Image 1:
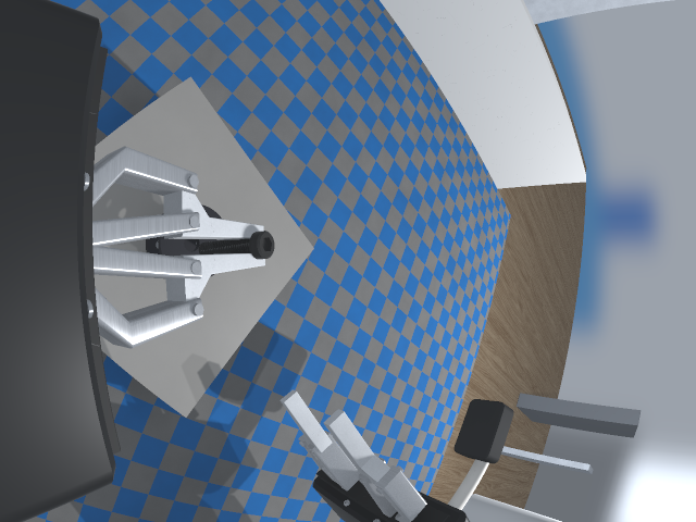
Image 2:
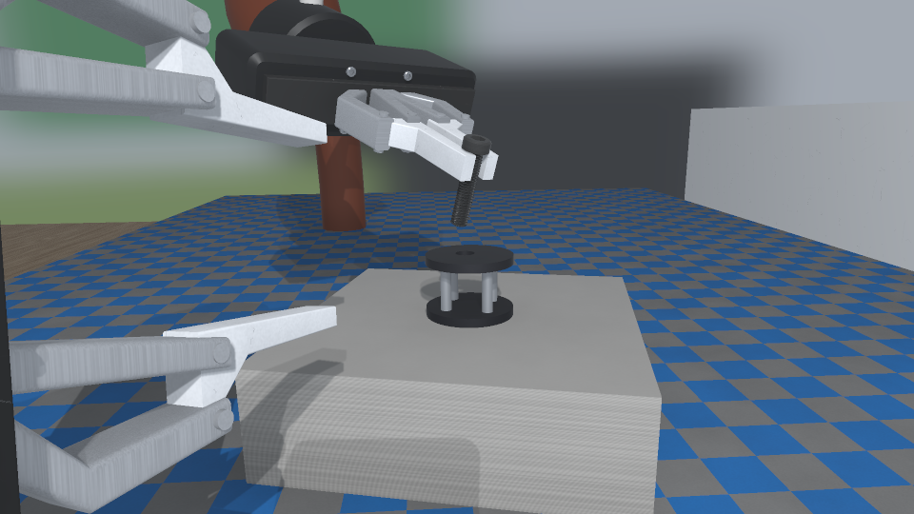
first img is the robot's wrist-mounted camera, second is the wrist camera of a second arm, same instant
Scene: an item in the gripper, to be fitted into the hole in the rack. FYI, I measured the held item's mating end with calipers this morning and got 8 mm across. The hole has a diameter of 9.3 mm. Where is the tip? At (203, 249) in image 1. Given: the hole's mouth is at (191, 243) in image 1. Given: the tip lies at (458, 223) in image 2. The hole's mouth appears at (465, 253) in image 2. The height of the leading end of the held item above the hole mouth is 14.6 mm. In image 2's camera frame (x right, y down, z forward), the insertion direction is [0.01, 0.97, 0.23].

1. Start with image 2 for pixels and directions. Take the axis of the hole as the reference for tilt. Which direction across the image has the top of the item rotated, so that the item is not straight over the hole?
Right
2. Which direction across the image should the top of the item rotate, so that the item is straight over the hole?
Left
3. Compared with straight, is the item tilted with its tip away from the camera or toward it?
It's tilted with its tip away from the camera.
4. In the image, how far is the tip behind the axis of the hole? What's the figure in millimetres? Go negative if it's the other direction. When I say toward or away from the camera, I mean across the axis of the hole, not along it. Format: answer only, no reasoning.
-3
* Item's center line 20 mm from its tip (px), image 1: (232, 247)
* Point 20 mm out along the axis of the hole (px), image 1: (207, 241)
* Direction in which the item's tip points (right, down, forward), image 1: [-0.90, 0.03, 0.43]
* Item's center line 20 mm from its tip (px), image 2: (467, 183)
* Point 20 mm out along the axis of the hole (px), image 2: (464, 210)
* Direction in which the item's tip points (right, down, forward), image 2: [-0.21, 0.87, 0.45]
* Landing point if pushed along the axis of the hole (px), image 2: (459, 254)
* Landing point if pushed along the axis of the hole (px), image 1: (192, 250)
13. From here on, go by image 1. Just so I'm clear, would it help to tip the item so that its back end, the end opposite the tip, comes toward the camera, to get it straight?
Yes
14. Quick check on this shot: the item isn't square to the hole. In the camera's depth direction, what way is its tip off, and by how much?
Toward the camera, 19°
